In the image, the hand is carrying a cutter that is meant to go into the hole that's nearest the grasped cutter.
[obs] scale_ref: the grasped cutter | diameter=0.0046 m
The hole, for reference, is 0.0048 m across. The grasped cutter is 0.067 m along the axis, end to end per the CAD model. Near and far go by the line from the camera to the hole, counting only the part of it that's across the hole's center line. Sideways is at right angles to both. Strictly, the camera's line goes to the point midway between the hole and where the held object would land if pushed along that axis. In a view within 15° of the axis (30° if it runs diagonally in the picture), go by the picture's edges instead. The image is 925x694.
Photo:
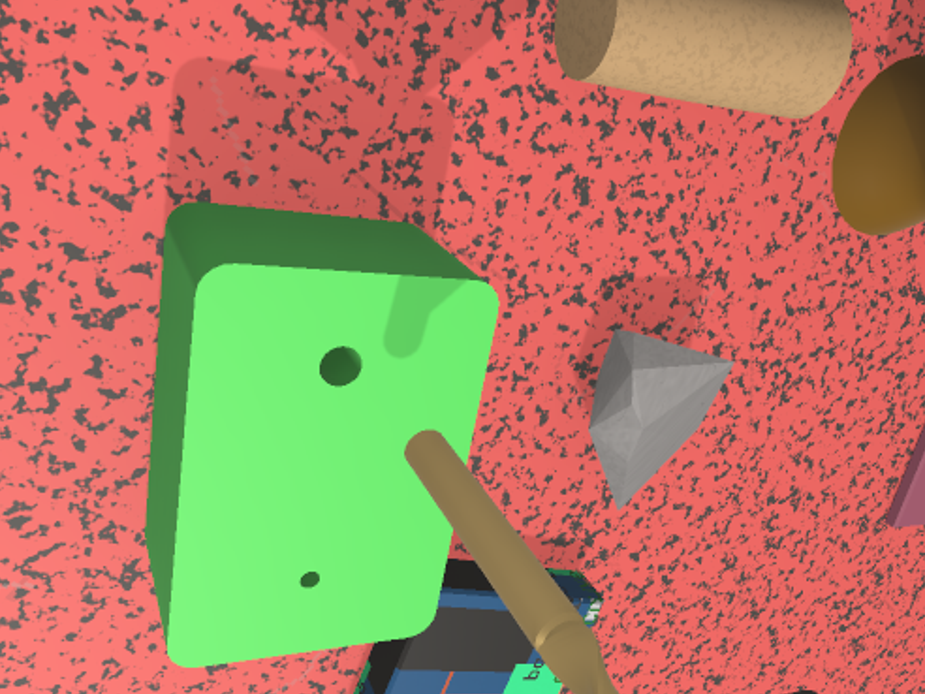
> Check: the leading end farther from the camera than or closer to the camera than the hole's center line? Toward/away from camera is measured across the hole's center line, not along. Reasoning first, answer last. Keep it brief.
Leading end at [423, 446], hole at [340, 366]
Gap along the axis ≈ 11.1 mm
Pushed straight in, it lands at [389, 401]
Its miss has a component of 56.4 px farther from the camera
Scale that way ≈ 7.62 px/mm
Offset = 56.4 / 7.62 = 7.4 mm
Final answer: Farther
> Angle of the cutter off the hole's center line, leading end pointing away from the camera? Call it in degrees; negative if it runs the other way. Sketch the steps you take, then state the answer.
If it were straight, the cutter would be seen about 36° from end-on
It's seen about 40° from end-on
Its rear end leans 40 - 36 = 4° farther from the camera, so its leading end points closer to the camera
Final answer: -4
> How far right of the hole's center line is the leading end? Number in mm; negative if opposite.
2.2
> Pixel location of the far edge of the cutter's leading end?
[430, 456]
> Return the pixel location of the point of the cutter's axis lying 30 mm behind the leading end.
[560, 635]
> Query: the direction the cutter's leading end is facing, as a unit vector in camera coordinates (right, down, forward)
[-0.47, -0.47, 0.75]
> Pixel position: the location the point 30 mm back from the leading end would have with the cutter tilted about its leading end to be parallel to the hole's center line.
[553, 620]
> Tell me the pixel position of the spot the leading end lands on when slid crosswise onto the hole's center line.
[371, 410]
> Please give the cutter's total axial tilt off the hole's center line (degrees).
4°
